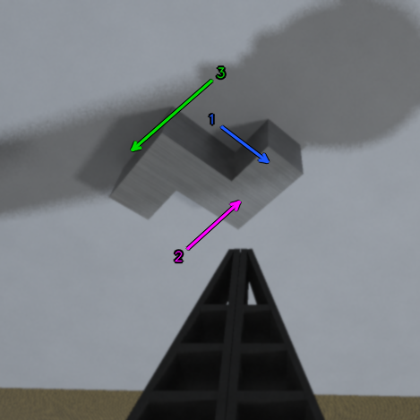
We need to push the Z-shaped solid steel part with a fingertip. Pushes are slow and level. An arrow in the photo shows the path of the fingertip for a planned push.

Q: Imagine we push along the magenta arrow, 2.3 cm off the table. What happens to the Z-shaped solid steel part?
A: It slides, and turns counterclockwise by about 25° (seen from above).
